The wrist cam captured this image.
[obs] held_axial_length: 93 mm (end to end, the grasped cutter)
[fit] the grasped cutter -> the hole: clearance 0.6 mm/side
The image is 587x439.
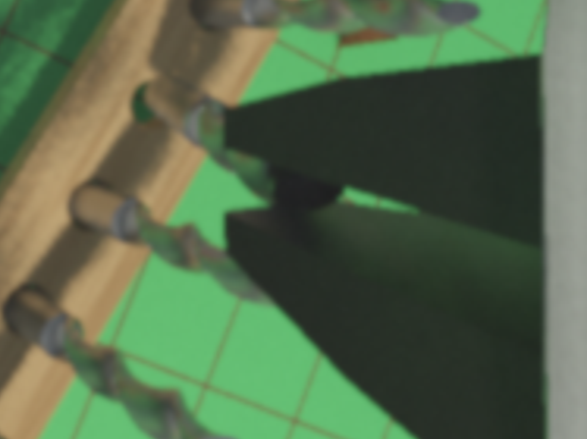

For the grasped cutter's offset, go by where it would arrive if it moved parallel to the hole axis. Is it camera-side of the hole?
Yes.

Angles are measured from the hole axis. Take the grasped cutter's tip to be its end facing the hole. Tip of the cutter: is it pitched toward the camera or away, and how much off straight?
Away, 17°

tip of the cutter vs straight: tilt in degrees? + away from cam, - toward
+17°

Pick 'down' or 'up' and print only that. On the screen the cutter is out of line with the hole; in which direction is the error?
up

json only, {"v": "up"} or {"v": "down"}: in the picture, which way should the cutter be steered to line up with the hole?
{"v": "down"}

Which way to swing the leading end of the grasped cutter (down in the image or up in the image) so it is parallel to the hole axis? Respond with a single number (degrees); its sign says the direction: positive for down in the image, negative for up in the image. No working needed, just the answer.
5

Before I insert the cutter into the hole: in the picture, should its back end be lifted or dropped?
Lifted
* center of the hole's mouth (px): (153, 103)
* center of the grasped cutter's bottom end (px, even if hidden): (166, 94)
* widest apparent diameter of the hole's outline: 47 px
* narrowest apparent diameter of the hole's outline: 42 px
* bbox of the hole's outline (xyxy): [132, 80, 174, 127]
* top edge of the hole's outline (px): (157, 80)
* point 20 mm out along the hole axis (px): (204, 113)
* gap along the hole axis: 9 mm
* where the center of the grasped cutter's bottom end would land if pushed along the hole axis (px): (144, 90)
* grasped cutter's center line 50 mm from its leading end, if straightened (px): (325, 123)
